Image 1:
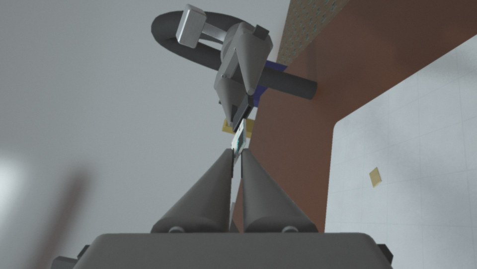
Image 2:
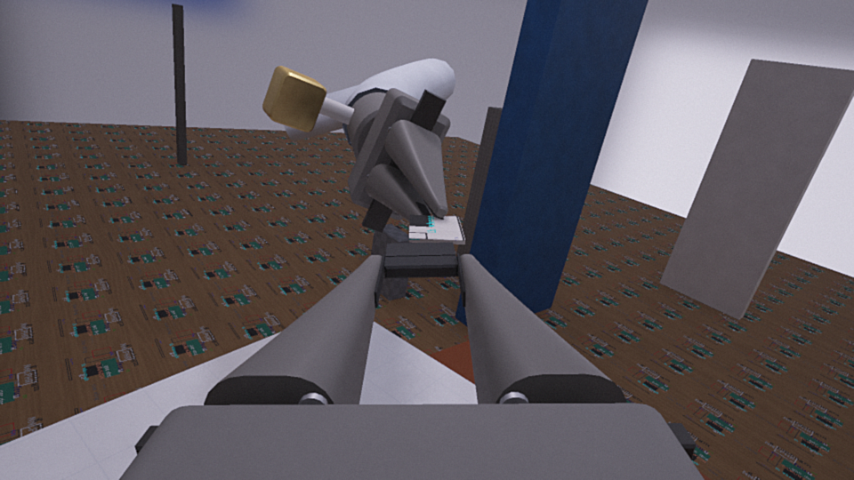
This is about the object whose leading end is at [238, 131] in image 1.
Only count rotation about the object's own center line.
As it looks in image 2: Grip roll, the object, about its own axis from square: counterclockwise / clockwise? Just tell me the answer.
counterclockwise

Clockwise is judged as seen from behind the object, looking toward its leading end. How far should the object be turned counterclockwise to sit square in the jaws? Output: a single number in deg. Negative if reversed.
+23

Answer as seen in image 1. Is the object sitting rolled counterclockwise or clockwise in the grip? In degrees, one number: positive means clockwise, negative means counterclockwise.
+23
